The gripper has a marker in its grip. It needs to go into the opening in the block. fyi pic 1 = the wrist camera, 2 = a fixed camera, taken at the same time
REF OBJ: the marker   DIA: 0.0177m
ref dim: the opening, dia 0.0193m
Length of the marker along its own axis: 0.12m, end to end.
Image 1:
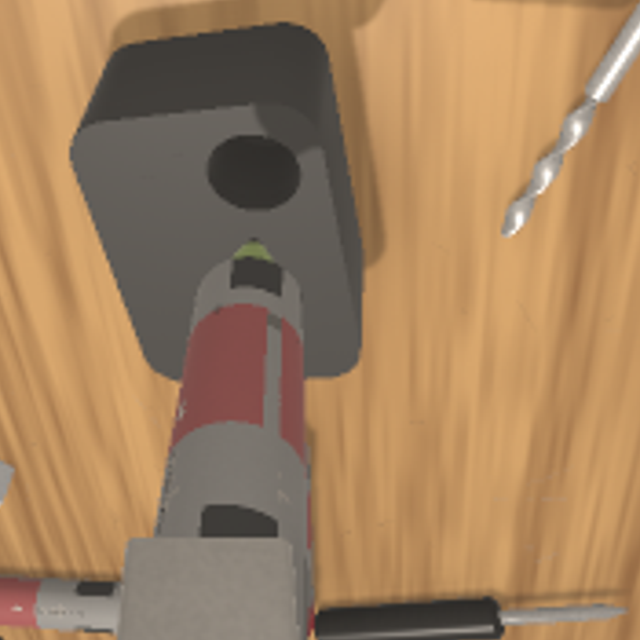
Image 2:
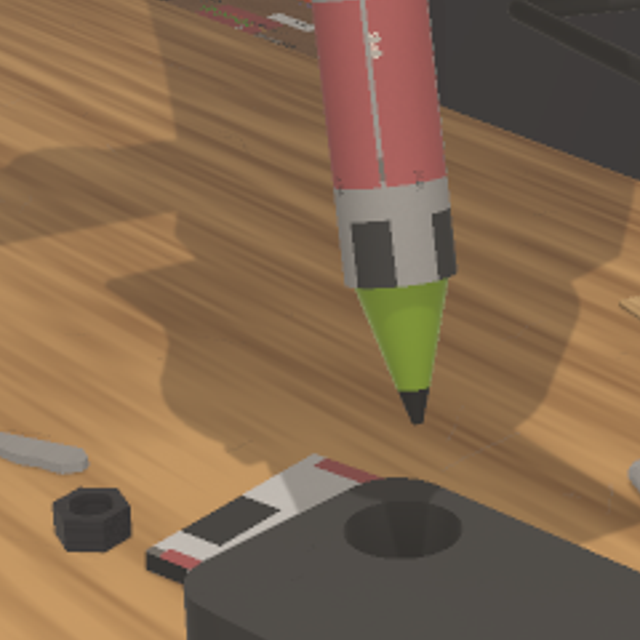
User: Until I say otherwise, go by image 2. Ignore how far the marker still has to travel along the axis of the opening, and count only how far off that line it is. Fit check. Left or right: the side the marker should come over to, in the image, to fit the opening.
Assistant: Left
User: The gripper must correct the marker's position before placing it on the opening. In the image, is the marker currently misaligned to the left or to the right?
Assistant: To the right
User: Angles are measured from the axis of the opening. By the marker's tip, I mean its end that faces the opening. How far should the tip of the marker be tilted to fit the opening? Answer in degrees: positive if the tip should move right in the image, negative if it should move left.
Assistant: -5°
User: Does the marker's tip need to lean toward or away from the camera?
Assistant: It needs to lean away from the camera.
